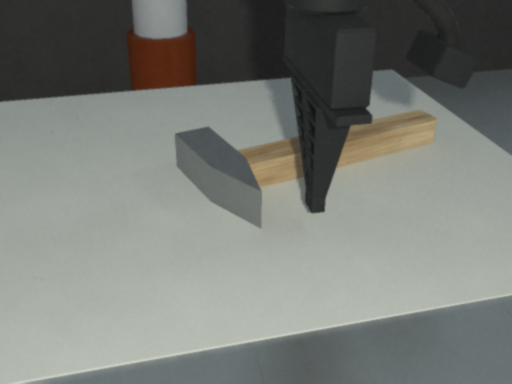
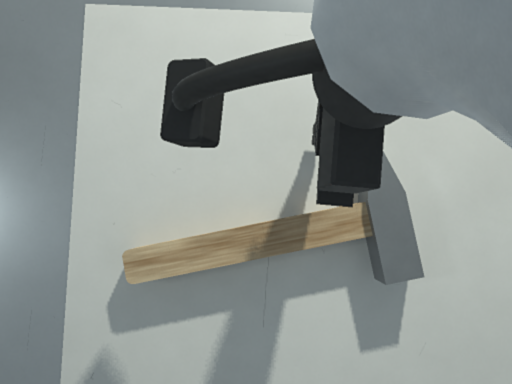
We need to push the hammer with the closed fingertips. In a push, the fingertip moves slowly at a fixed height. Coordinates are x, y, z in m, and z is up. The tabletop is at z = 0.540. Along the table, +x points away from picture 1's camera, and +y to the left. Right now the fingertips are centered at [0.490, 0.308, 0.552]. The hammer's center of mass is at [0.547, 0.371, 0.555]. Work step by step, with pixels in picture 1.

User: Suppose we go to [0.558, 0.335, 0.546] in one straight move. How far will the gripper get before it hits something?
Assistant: Path of the gripper's tip: [314, 206] to [274, 171]
Height above the table: 0.012 m to 0.006 m
After 0.051 m, a finger hits the hammer at [276, 158].
Answer: About 0.051 m
